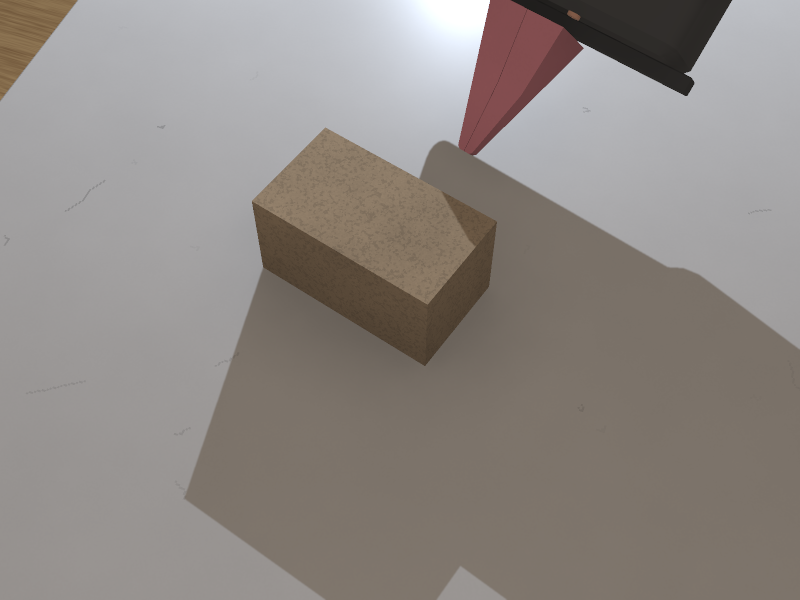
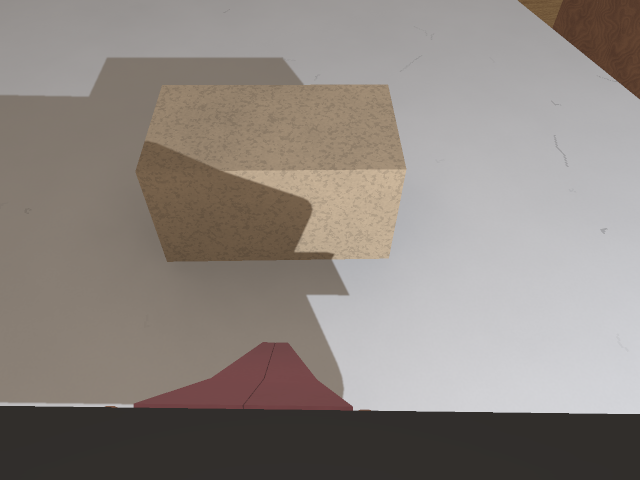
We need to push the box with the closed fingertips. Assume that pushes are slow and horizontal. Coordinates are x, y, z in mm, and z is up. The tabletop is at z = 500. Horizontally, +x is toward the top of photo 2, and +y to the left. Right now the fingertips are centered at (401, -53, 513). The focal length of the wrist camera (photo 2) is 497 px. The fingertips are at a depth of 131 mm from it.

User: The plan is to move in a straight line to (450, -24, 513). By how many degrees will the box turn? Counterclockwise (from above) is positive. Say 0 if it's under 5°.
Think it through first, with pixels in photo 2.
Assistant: The push goes from (275, 350) to (194, 213).
In photo 2, it goes mostly up.
The center of mass is at (277, 173). Projected to the push's height, it's at (278, 188).
The push's line passes left of the center of mass.
Pushing up, left of the center of mass, turns it clockwise.
Answer: -14
